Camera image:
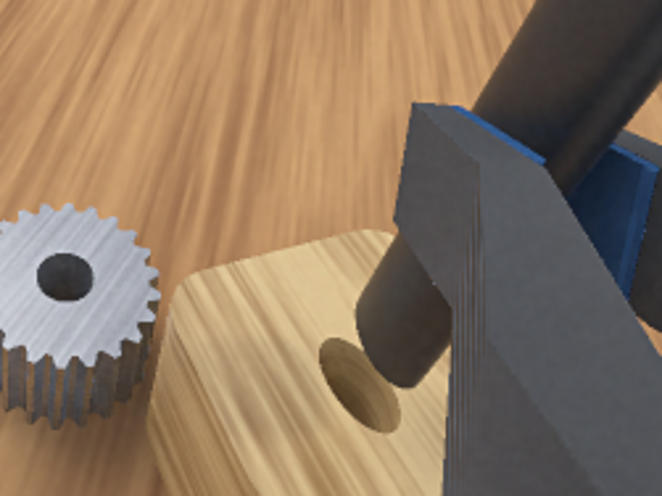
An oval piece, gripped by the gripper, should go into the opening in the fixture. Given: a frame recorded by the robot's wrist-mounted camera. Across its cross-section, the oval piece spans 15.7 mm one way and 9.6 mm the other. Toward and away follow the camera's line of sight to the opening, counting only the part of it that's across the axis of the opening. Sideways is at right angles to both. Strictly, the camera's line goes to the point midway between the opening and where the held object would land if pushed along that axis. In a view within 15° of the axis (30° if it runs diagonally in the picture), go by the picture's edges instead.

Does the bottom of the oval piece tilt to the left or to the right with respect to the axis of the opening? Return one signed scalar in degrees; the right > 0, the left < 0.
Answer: -4
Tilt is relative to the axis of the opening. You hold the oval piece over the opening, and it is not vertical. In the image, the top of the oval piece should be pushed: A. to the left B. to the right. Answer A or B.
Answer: A
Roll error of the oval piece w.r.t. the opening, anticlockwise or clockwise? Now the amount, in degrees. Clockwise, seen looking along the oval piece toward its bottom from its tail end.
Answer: Clockwise, 21°
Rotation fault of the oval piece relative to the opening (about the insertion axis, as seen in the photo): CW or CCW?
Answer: CW
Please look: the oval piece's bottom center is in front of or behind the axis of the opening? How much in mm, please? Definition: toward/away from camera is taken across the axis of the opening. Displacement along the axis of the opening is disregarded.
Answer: In front, 0.5 mm
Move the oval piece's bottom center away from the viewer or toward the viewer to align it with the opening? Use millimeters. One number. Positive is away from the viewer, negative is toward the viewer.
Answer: 0.5
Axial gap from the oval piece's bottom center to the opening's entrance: 13.9 mm
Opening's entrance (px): (358, 383)
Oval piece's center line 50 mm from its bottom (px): (542, 113)
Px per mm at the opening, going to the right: 7.2
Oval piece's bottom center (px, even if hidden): (387, 338)
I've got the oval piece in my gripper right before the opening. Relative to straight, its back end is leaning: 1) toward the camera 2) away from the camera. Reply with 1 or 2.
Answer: 1
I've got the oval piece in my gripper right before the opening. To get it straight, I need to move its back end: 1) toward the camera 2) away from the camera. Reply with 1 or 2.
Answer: 2
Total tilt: 5°
